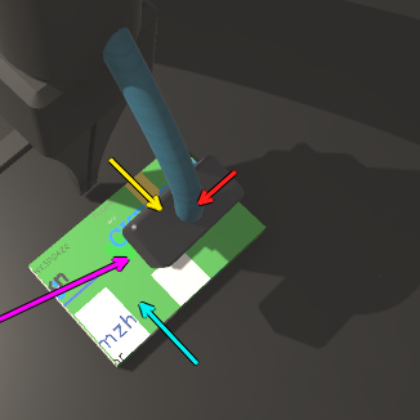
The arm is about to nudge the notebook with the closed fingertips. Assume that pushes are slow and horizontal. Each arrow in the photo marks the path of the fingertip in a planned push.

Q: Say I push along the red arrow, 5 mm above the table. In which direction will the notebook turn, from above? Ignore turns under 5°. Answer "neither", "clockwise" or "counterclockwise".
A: neither
